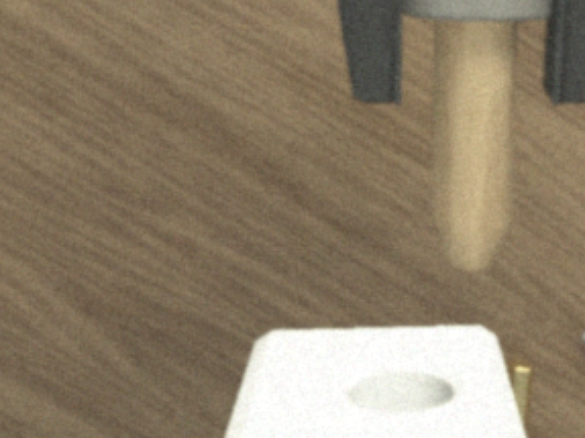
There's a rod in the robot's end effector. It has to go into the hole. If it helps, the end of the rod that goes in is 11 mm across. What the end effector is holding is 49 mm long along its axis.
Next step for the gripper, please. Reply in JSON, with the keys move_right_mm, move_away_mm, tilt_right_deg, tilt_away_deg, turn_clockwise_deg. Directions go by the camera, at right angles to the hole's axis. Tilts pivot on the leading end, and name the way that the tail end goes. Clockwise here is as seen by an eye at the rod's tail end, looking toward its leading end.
{"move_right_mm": -8.4, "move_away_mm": -26.1, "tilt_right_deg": 0, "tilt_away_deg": 0, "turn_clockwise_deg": 0}

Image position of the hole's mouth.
(401, 383)

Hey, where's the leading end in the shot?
(471, 262)

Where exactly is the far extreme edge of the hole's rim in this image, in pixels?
(403, 360)

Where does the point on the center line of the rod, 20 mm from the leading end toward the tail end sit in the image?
(474, 119)

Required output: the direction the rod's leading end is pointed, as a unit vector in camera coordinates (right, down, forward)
[-0.02, 0.99, 0.15]

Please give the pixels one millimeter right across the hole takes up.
9.0

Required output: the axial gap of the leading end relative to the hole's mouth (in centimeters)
0.53

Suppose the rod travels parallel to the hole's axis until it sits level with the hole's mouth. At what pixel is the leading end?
(470, 299)

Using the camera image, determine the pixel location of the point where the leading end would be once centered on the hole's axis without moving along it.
(401, 337)
